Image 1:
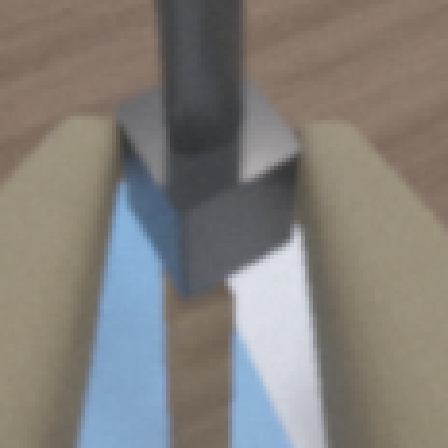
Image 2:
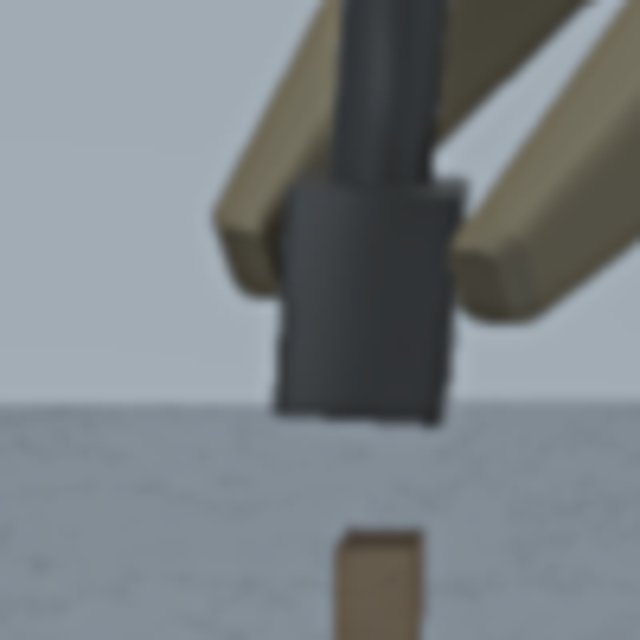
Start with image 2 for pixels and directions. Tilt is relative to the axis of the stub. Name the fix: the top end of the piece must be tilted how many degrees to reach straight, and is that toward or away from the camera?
4 degrees toward the camera

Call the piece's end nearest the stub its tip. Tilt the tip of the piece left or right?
Right

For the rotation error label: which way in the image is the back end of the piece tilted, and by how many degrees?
Right, 4°

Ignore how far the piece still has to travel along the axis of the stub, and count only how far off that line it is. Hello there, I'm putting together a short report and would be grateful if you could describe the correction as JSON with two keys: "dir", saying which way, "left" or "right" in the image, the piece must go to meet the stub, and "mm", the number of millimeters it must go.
{"dir": "right", "mm": 2}

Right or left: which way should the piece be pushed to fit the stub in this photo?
It should be pushed to the right.

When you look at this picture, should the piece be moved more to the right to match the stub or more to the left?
right
